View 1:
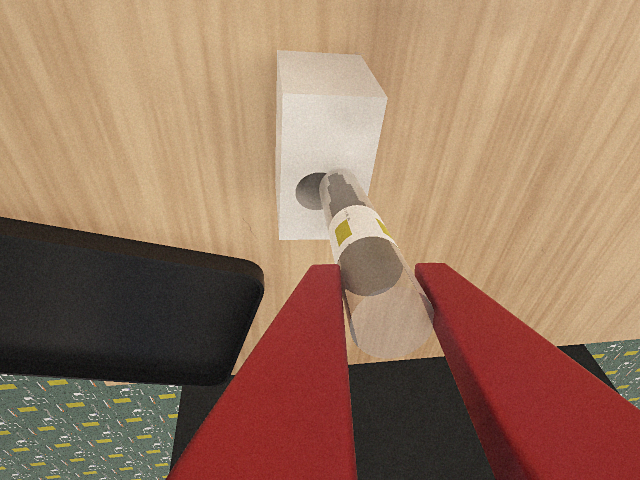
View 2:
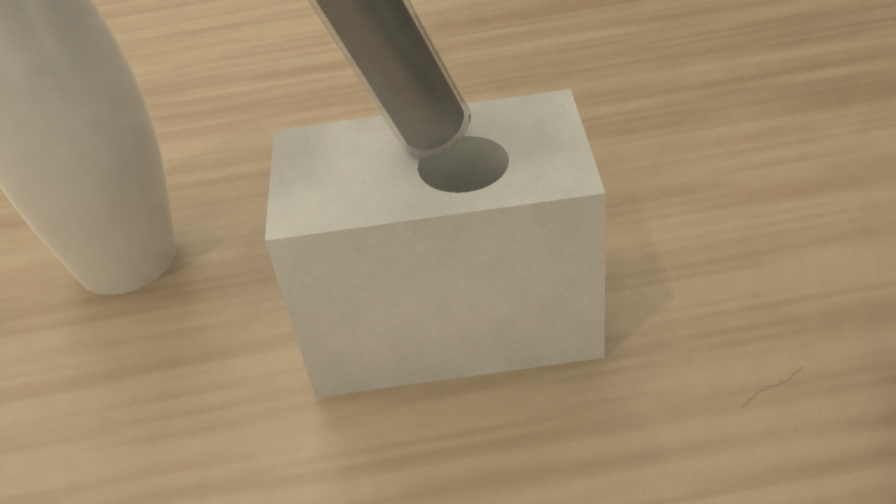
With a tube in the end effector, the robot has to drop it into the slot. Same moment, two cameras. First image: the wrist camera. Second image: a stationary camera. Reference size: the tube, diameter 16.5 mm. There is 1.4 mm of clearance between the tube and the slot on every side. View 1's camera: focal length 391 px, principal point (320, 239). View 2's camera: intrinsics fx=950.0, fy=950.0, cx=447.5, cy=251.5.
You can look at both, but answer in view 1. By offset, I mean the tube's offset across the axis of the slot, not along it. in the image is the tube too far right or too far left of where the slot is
too far right

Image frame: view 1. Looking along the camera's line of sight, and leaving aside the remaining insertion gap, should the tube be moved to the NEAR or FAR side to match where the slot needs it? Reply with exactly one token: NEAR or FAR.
FAR

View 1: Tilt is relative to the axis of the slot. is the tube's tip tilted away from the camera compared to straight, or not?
yes

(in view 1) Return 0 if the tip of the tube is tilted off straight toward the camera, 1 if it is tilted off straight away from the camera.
1

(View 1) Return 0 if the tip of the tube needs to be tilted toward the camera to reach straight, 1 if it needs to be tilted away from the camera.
0
